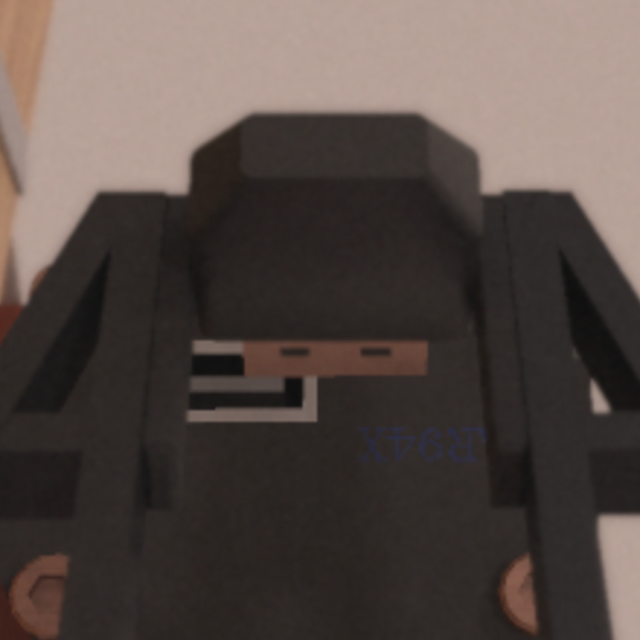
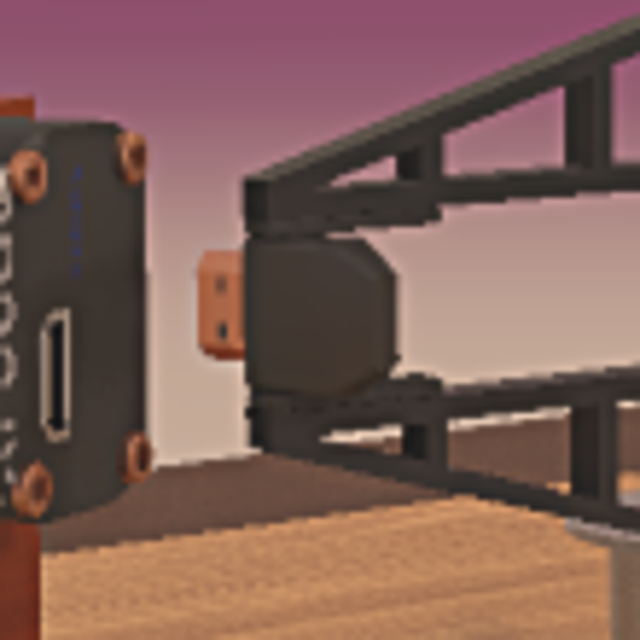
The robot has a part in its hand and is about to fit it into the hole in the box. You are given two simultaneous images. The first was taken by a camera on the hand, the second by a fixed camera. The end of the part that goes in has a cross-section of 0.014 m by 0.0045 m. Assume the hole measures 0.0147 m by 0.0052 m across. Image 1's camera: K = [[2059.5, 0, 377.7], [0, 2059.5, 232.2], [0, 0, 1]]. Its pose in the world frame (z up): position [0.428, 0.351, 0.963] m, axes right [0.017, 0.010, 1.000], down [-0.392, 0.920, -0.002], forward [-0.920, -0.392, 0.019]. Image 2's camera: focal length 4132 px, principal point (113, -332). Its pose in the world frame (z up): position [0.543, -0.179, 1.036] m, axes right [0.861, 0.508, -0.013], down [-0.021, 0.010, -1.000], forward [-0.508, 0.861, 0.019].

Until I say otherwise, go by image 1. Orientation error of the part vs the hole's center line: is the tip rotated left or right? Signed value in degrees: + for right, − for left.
-1
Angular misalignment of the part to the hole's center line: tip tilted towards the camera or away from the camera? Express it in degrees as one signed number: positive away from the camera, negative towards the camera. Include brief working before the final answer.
Tip at (335, 351)
20 mm back along its center line: (335, 217)
If it were straight, that would be at (334, 254)
The difference has a component of 38.0 px away from the camera
At about 13.22 px/mm, that's 38.0 / 13.22 = 2.9 mm
Its tail end leans asin(2.9 / 20) = 8° that way, so its tip points towards the camera
=> -8
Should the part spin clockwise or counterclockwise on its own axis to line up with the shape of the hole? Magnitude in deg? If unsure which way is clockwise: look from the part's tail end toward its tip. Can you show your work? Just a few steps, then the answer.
Across its tip, its midline runs from (245, 352) to (424, 351)
Matched to the hole, that would run from (245, 352) to (424, 351)
So it's rolled about 0°
=> 0°
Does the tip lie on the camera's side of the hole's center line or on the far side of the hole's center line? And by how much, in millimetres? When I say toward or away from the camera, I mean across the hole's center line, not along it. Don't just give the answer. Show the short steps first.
Image 1: tip at (335, 351), hole at (220, 381)
Image 2: tip at (206, 304), hole at (54, 376)
Let g be the gap along the axis, d the offset away from image 1's camera, and s the offset to the right in image 1
s ≈ 9.7 mm
In image 1 it looks 0.8 mm out along the axis: 0.33 g + 0.94 d - 0.08 s = 0.8
In image 2 it looks 19.2 mm out along the axis: 0.86 g - 0.5 d - 0.14 s = 19.2
Solving: g = 20.7 mm, d = -5.6 mm
=> 5.6 mm to the camera's side
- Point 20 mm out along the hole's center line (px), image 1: (206, 299)
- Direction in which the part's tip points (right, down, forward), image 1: [-0.02, 0.52, 0.85]
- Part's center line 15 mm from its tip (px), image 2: (297, 312)
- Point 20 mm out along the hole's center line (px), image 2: (184, 387)
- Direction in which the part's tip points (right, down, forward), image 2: [-0.78, 0.02, 0.63]
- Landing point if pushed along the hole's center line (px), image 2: (71, 295)
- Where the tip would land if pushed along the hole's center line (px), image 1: (335, 431)
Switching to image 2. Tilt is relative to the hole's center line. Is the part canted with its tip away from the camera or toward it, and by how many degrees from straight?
Tip away from the camera, 8°
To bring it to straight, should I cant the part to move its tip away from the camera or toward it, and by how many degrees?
Tip toward the camera, 8°
